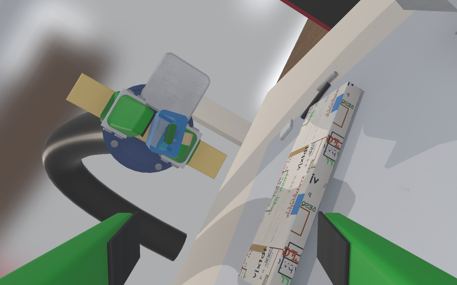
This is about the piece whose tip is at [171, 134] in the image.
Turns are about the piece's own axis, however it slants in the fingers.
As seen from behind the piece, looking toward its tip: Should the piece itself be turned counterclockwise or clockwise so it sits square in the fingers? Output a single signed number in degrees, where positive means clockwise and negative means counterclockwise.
-14
